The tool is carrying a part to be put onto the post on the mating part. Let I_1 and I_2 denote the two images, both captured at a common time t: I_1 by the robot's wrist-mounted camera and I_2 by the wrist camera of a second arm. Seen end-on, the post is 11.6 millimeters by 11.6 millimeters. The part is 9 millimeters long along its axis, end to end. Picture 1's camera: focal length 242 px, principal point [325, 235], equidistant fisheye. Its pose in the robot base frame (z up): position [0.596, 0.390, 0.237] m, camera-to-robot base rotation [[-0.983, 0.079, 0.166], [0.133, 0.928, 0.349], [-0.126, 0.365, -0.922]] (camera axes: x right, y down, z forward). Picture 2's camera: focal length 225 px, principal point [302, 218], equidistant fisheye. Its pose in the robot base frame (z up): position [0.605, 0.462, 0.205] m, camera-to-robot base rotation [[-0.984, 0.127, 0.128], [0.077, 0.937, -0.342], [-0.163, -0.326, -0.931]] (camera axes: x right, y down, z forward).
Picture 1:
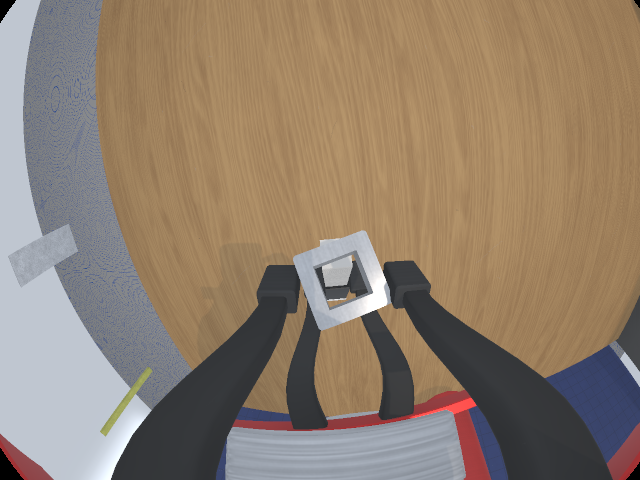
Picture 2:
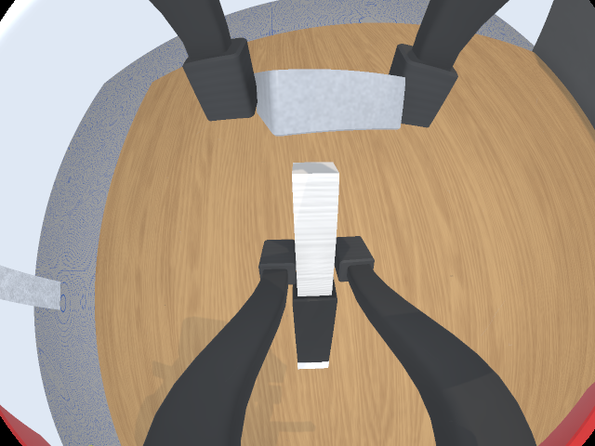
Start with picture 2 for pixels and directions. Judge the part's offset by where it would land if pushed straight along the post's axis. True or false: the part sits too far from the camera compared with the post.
False

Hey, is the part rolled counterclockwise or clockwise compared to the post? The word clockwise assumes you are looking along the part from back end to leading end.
Counterclockwise

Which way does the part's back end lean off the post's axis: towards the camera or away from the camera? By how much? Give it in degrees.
9.2° towards

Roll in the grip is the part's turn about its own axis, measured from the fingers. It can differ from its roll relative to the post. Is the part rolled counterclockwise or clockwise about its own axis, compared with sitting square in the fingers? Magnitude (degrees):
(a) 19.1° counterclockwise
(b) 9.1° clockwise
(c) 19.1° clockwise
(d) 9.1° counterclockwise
a
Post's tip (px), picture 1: [335, 252]
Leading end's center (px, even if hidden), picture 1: [341, 280]
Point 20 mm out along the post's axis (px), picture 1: [336, 233]
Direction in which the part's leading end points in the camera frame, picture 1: [0.02, 0.21, 0.98]
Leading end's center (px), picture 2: [320, 117]
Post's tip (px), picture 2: [314, 167]
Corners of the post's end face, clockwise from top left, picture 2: [293, 162], [332, 161], [339, 173], [291, 174]
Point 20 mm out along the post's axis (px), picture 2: [313, 91]
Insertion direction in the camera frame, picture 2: [0.02, 0.88, 0.47]
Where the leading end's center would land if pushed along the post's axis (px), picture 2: [320, 183]
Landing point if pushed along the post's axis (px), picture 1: [340, 287]

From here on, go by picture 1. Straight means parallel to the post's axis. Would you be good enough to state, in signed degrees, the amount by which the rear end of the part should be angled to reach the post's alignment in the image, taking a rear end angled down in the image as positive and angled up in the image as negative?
-9.2°
